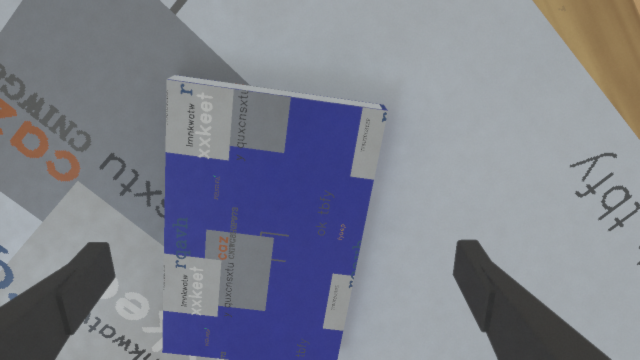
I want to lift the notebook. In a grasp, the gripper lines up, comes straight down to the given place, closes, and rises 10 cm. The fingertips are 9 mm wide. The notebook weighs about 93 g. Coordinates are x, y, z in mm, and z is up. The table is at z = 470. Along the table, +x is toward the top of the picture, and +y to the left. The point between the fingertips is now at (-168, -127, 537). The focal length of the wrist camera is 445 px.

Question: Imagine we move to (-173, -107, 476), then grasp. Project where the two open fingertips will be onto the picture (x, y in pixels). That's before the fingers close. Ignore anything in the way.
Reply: (128, 190) and (362, 188)

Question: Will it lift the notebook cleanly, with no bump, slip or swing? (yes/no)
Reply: no
